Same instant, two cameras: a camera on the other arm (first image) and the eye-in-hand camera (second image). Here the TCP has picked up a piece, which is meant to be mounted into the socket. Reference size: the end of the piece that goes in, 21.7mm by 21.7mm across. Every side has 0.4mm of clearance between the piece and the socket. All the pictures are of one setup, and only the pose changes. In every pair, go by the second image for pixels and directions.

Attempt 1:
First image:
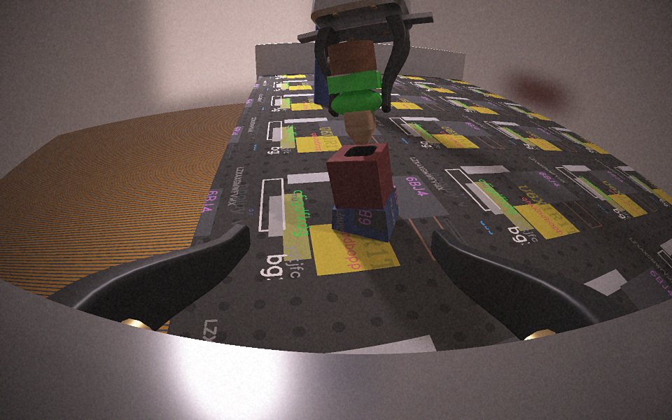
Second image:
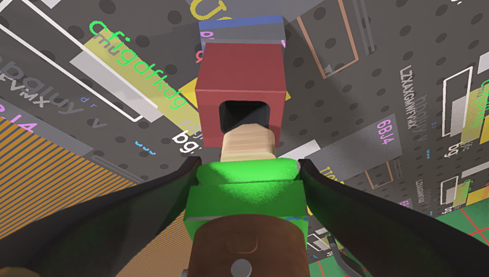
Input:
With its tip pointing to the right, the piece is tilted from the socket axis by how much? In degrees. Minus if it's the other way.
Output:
0

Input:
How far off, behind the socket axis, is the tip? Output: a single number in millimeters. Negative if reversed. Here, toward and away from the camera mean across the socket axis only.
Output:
1.6

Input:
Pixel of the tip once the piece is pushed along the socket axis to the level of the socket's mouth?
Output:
[250, 122]

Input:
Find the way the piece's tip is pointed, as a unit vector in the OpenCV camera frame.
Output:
[0.03, -0.64, 0.77]

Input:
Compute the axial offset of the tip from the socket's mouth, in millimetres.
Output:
6.4

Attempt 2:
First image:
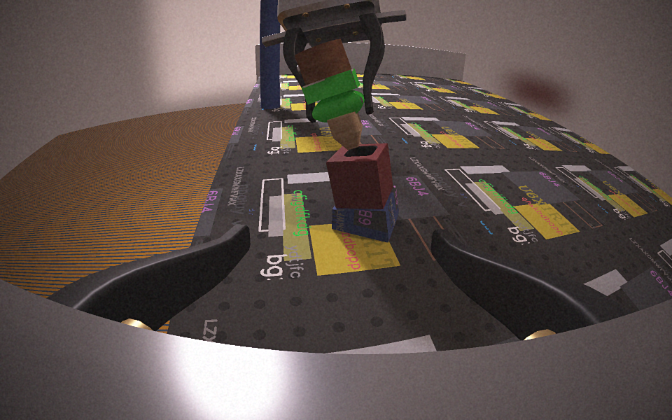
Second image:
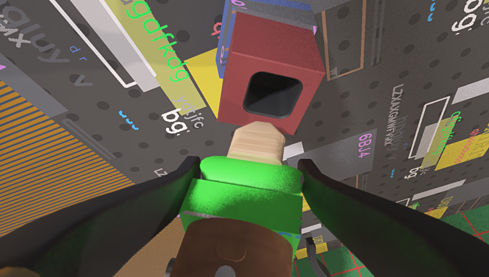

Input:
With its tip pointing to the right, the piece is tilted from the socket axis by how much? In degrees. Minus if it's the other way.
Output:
9

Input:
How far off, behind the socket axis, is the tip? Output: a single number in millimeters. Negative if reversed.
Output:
12.4

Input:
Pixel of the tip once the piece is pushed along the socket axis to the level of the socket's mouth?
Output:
[262, 117]

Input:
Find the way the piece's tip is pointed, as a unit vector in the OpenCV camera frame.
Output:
[0.19, -0.68, 0.71]

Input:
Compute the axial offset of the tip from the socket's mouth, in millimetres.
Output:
8.4

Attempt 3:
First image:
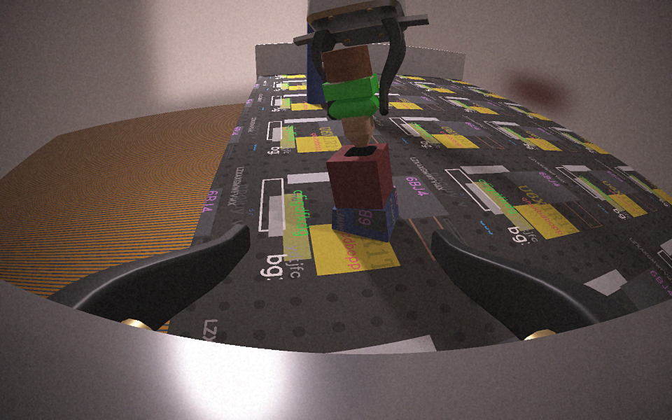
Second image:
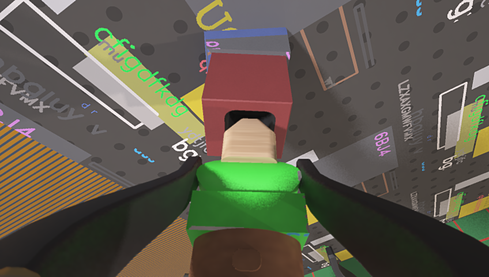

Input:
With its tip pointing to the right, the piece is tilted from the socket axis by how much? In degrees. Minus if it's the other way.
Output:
0

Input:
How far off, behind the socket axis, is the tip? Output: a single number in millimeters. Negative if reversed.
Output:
-5.4

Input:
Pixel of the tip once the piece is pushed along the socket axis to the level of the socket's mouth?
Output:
[249, 121]

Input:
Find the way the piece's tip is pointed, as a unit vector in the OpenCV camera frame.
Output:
[0.03, -0.75, 0.66]

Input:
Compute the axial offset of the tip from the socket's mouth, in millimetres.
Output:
3.1

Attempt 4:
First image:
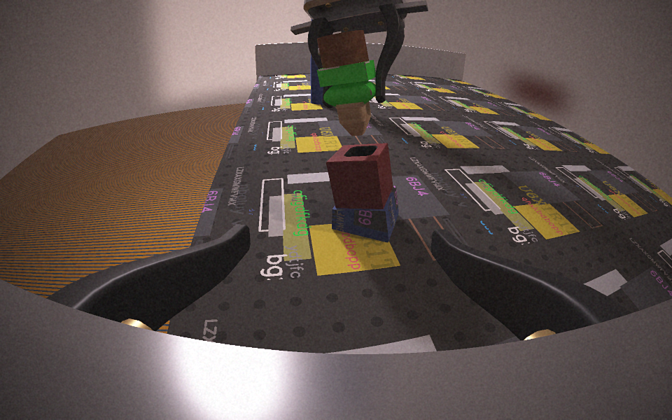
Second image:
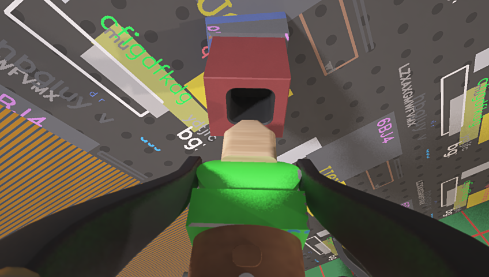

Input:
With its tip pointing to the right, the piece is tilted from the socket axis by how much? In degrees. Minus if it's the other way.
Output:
0

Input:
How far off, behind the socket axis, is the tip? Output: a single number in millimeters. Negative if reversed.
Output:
0.0

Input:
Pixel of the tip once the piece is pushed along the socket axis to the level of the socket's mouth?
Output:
[250, 107]

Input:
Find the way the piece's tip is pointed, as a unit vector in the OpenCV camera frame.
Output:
[0.03, -0.72, 0.69]

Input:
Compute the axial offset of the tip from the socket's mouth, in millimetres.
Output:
14.4

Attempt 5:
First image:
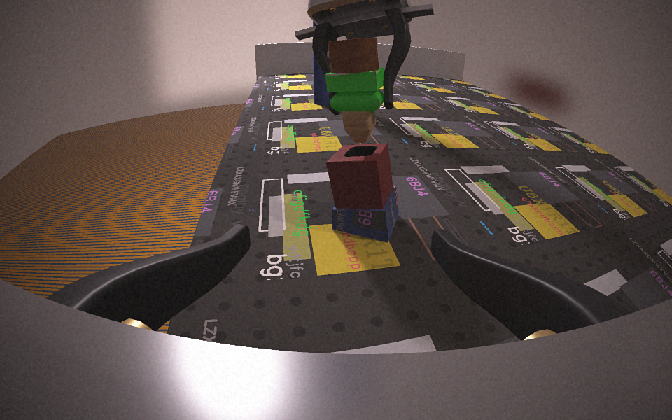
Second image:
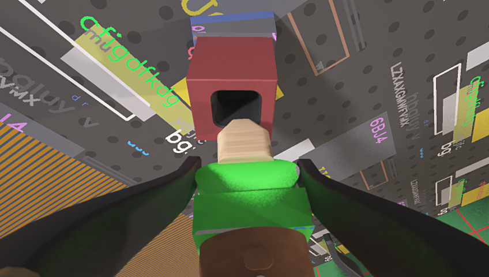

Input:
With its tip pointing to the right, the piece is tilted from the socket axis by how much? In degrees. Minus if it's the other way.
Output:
-5

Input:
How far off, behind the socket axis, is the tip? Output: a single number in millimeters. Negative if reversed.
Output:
1.8

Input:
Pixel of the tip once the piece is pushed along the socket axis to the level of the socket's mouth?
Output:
[241, 113]

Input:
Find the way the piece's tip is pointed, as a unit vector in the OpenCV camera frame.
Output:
[-0.08, -0.74, 0.67]

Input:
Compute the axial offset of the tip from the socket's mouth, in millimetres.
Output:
9.2
